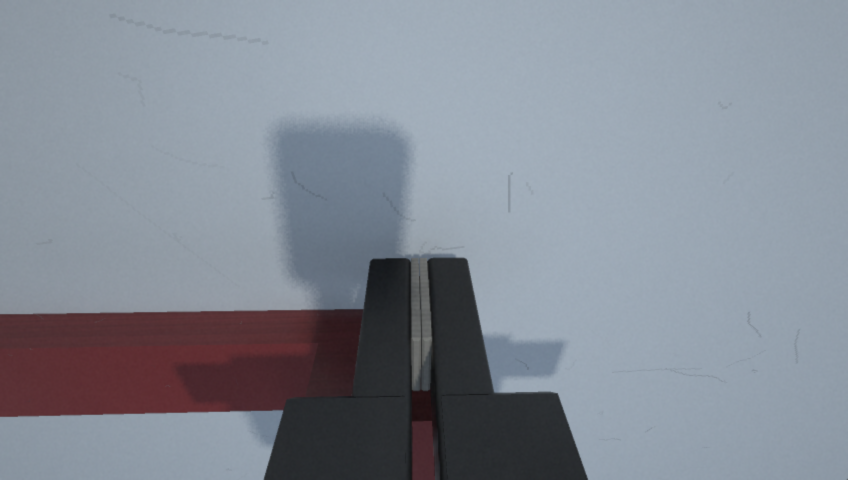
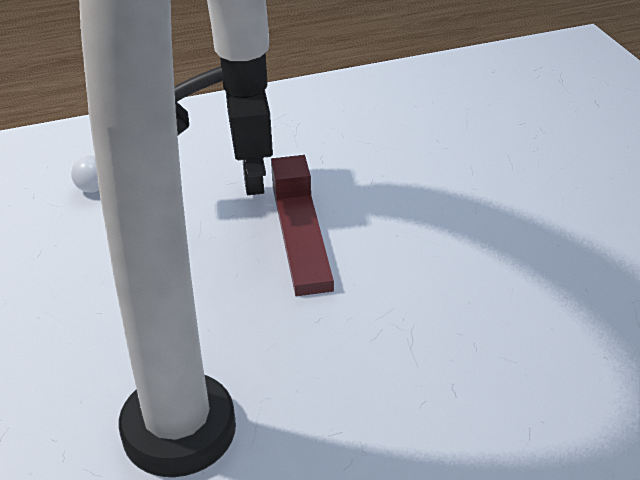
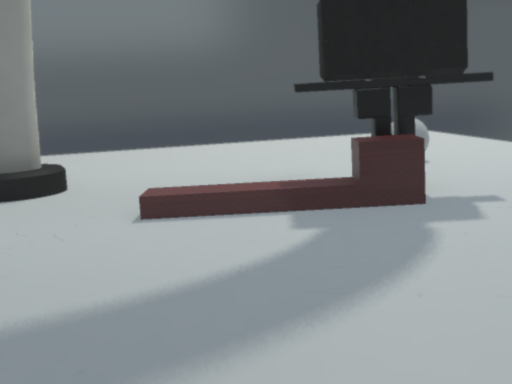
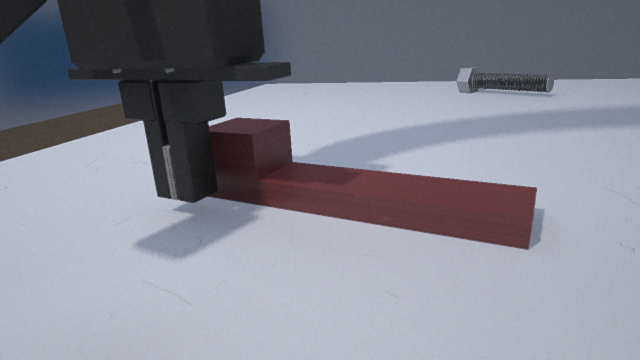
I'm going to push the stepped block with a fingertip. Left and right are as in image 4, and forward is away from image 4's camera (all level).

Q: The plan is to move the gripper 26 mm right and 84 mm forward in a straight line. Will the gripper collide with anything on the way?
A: Yes
